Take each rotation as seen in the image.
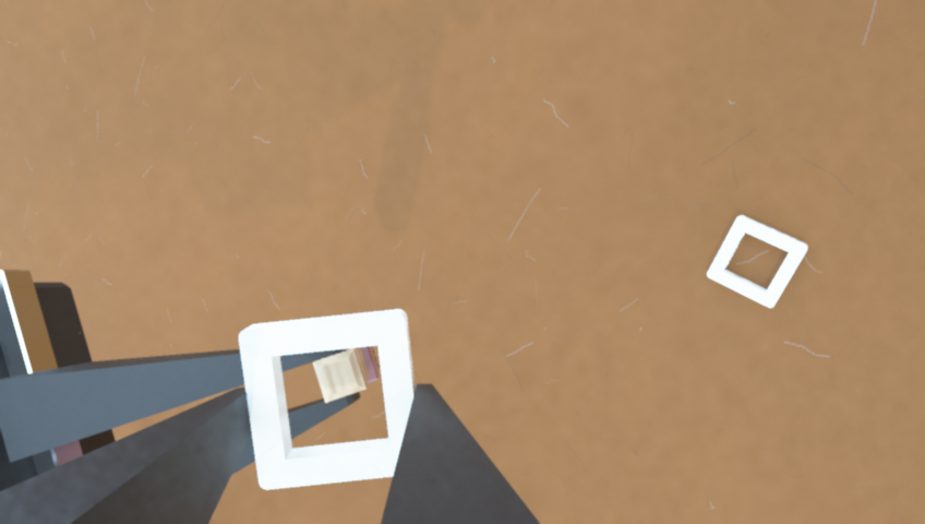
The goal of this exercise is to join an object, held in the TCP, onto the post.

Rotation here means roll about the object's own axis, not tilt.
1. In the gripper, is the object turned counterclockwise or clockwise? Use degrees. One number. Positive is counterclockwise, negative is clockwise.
5

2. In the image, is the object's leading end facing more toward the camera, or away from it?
away

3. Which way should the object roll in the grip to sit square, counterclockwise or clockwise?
clockwise
